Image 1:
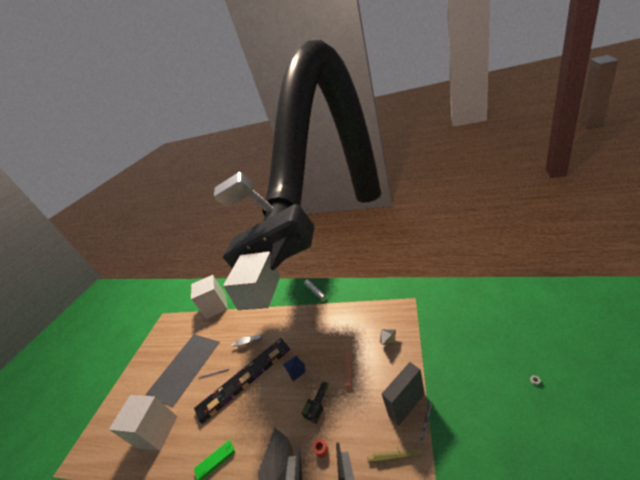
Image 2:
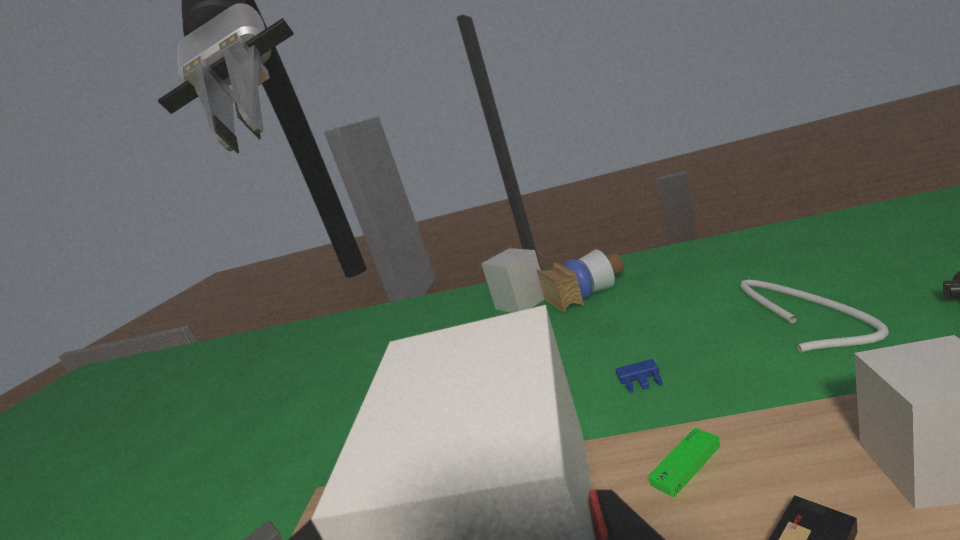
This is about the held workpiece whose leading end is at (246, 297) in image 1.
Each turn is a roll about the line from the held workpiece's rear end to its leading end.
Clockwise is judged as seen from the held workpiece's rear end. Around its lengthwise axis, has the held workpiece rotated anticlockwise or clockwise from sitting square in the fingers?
anticlockwise
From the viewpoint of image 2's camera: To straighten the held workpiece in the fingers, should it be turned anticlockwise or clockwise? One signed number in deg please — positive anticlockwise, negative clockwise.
-17.2
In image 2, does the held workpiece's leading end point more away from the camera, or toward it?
away
